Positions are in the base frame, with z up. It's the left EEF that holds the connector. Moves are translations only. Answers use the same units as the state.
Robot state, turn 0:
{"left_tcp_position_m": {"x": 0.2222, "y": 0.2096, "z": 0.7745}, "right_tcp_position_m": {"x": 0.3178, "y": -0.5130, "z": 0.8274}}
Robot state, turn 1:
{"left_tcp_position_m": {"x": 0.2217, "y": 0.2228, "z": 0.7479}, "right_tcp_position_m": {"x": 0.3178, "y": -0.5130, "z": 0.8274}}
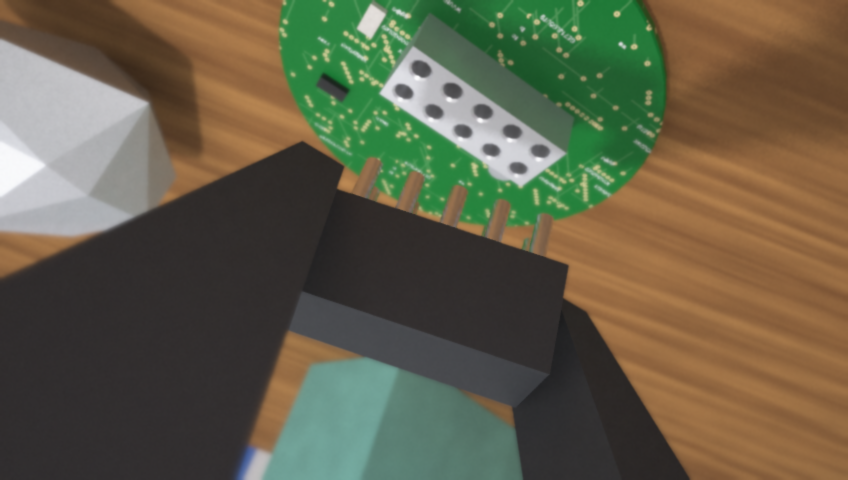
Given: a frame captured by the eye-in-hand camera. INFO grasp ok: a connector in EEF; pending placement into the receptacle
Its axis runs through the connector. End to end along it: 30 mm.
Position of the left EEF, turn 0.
{"x": 0.2222, "y": 0.2096, "z": 0.7745}
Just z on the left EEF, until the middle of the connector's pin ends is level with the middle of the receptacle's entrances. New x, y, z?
{"x": 0.2217, "y": 0.2228, "z": 0.7207}
